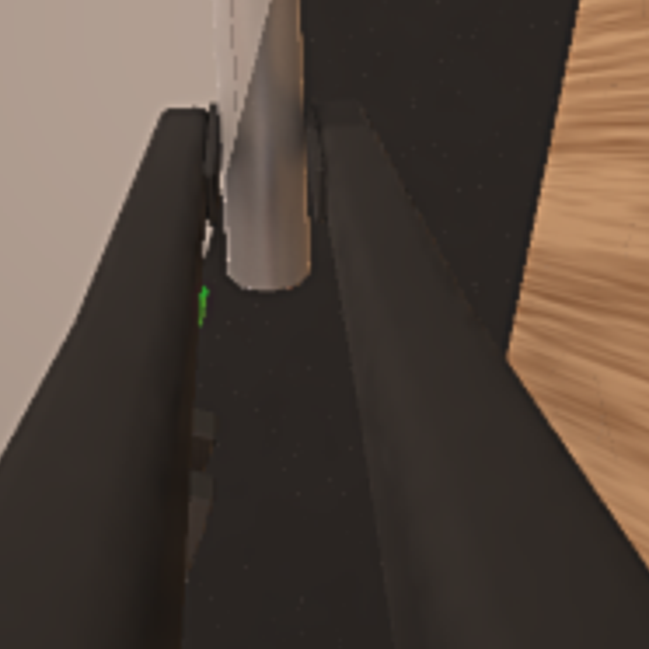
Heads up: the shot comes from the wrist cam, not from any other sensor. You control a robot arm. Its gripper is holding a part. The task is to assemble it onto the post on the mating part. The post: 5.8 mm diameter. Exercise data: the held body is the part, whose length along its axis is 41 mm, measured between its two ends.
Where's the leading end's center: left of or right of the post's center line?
right
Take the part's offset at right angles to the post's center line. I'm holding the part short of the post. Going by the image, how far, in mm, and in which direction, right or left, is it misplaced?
9 mm, right
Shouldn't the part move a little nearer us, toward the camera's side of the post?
No
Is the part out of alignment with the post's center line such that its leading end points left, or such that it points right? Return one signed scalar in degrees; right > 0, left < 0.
20.0
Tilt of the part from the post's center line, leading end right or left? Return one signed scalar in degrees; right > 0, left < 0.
20.0
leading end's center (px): [269, 271]
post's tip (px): [191, 288]
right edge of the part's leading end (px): [309, 272]
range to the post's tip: 15.1 cm
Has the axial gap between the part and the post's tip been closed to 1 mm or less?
no
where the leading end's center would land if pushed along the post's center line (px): [251, 322]
